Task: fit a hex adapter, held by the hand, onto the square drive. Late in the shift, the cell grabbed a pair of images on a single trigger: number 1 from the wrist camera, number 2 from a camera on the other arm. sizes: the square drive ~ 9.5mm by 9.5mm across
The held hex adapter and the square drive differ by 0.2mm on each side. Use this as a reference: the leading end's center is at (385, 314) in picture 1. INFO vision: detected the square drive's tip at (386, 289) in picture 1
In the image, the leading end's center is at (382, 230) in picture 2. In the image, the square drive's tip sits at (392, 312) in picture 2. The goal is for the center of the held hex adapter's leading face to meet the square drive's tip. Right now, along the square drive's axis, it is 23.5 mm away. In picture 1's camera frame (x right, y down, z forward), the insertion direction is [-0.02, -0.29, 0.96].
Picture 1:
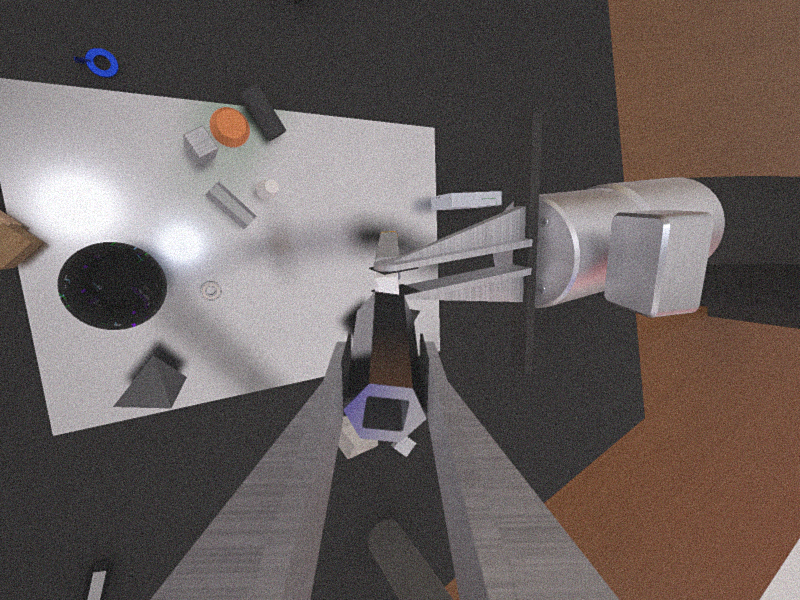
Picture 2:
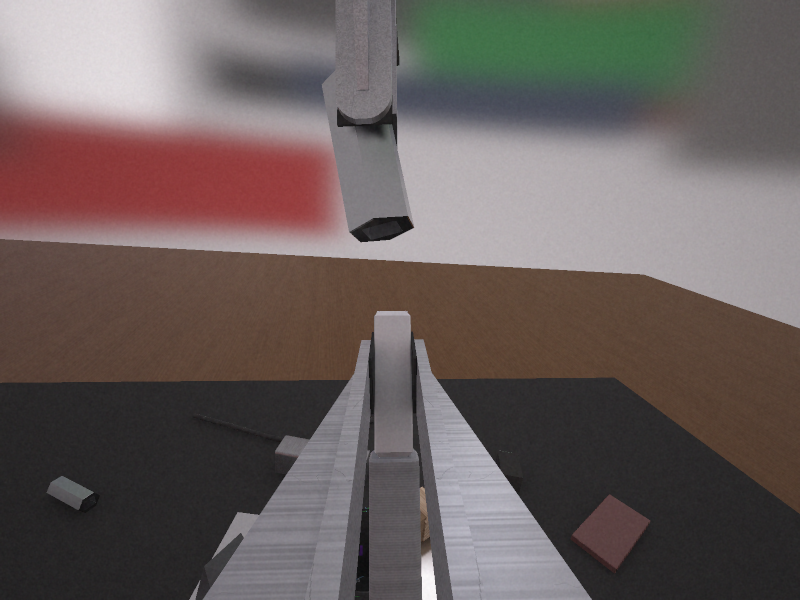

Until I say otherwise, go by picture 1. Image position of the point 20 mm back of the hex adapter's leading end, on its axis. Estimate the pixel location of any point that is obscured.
(385, 348)
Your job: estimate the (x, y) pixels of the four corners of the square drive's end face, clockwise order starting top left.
(375, 280), (395, 279), (397, 298), (377, 299)
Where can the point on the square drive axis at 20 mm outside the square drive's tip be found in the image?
(386, 304)
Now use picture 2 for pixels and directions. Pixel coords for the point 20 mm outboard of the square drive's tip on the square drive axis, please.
(391, 242)
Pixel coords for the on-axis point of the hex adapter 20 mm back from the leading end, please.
(369, 166)
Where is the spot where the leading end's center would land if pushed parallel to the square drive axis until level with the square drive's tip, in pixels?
(383, 313)
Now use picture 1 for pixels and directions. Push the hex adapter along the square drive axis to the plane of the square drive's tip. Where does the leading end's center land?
(386, 295)
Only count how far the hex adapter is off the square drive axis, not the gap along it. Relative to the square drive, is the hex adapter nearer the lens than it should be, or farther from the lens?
Farther
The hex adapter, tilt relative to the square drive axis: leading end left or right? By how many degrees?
1° left
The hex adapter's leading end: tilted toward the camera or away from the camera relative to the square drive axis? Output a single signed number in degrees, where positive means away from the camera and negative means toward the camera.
-10
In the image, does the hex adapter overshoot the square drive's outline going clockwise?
Yes.
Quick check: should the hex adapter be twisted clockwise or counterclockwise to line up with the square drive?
counterclockwise
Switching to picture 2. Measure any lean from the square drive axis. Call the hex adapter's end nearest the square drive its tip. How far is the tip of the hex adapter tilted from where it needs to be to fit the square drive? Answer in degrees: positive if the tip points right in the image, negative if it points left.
+10°
